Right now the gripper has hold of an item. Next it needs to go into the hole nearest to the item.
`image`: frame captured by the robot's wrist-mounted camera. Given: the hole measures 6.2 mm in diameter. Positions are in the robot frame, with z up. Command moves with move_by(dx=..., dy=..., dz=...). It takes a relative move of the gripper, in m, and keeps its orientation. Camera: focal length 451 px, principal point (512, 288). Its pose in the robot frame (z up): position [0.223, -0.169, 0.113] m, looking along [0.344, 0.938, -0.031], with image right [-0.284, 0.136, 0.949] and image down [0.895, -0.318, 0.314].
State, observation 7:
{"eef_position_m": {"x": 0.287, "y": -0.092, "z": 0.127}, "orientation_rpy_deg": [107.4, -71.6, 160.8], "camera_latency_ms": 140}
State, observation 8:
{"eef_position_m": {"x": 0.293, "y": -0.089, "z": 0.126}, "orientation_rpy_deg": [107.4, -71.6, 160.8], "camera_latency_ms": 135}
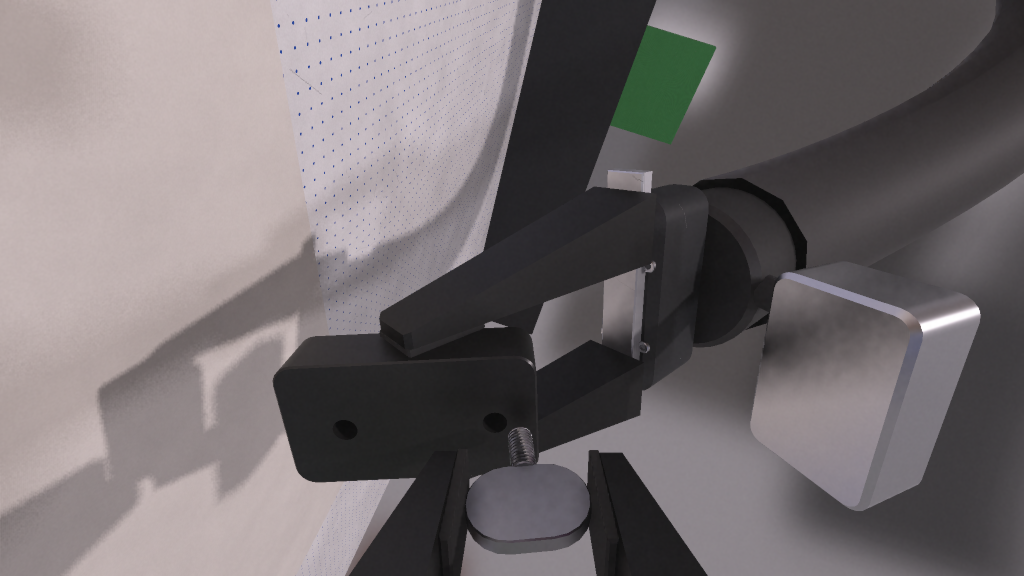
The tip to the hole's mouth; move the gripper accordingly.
move_by(dx=0.001, dy=0.003, dz=-0.007)
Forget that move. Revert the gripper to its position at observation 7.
move_by(dx=-0.006, dy=-0.003, dz=0.001)
